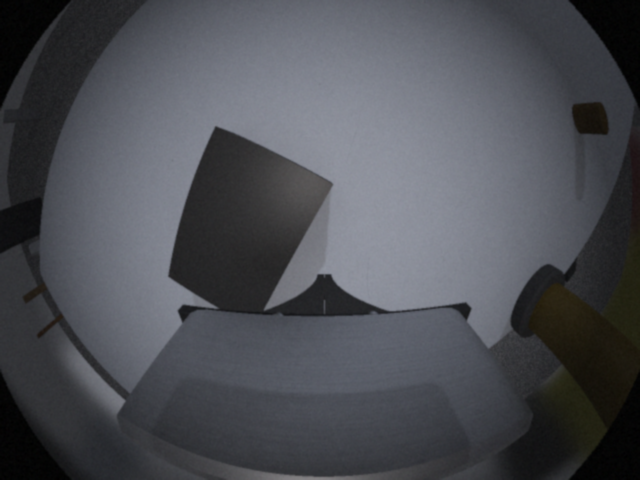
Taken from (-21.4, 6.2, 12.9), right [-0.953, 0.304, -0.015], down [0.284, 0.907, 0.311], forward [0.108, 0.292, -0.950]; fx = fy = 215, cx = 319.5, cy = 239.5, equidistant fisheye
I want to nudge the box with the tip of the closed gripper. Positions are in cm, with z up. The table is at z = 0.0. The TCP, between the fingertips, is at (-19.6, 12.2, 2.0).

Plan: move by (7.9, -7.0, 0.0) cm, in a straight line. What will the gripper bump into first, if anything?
The box
